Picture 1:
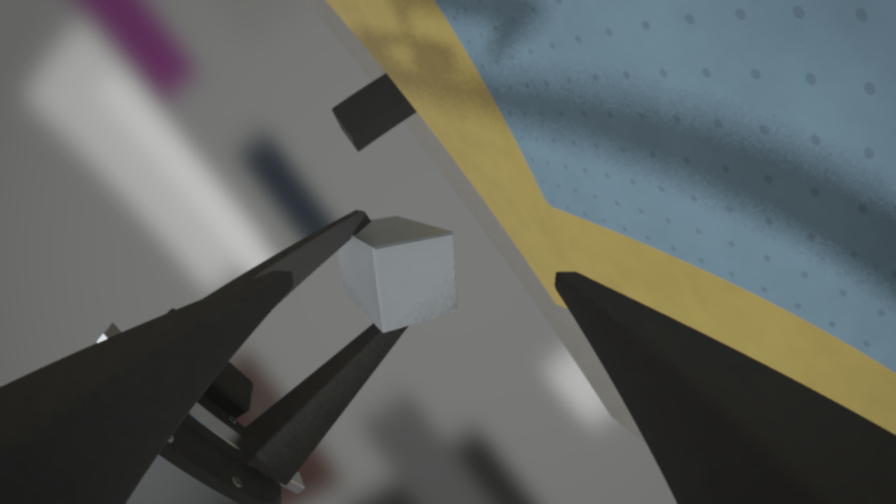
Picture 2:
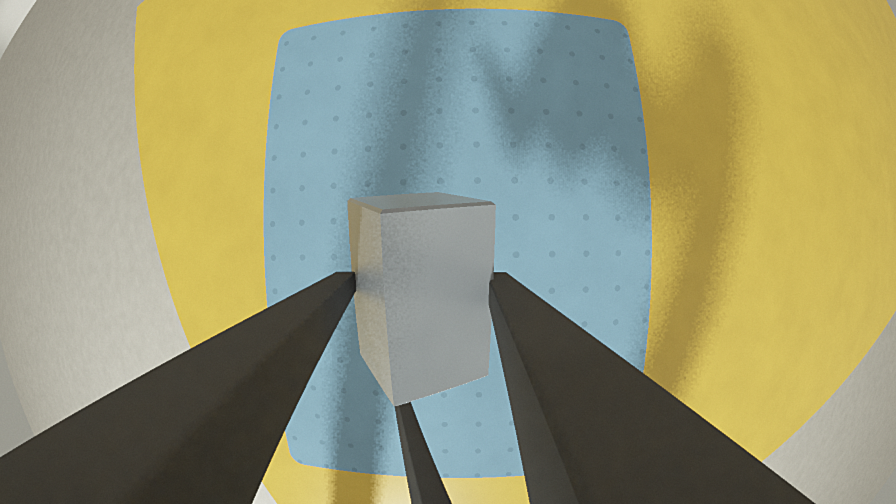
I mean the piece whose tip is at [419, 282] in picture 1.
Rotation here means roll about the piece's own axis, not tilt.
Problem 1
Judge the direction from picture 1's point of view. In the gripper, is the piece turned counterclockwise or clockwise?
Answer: Clockwise

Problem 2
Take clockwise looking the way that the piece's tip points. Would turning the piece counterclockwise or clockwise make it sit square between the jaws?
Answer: Clockwise

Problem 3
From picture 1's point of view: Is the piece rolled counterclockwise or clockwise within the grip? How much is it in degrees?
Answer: Clockwise, 30°

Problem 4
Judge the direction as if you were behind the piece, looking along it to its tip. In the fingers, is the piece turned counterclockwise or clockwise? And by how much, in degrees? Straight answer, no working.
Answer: Counterclockwise, 30°
